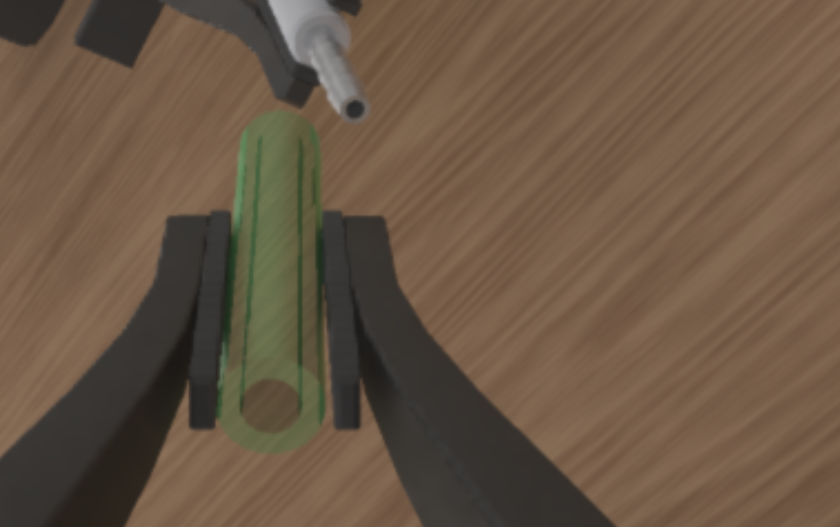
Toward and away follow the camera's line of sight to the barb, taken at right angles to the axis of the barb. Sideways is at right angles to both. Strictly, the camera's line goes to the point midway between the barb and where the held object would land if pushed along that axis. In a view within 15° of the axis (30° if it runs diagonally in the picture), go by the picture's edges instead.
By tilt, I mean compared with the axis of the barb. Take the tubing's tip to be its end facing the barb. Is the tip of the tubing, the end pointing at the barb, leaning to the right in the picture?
Yes
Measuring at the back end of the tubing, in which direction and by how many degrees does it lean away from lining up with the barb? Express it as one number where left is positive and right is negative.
+9°
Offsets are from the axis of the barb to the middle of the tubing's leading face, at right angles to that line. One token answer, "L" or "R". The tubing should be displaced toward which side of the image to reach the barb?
R
